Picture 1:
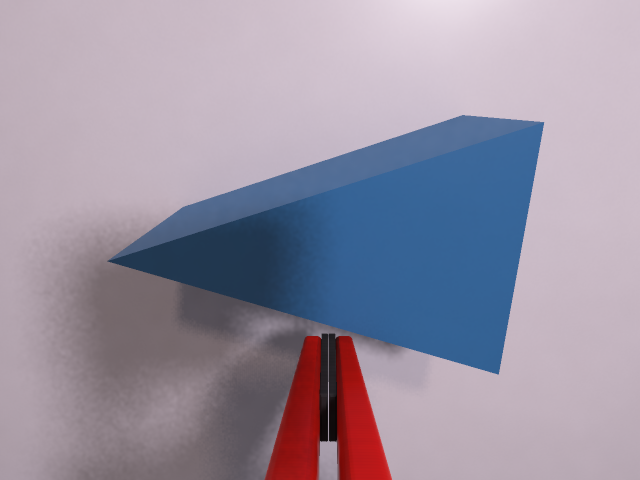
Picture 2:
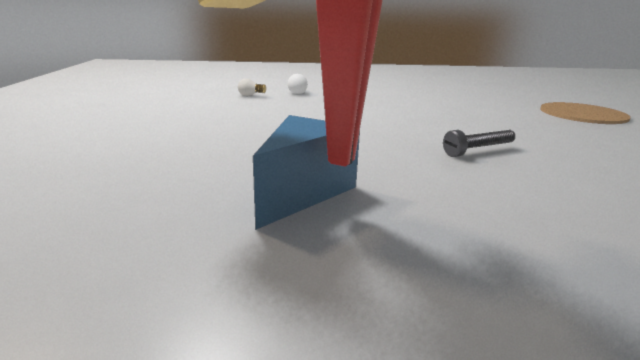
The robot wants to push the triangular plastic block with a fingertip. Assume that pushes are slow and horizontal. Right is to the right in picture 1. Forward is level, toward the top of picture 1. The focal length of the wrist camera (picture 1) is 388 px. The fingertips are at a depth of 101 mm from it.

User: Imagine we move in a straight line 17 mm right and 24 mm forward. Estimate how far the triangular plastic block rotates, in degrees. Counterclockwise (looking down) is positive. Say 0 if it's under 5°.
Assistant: 22
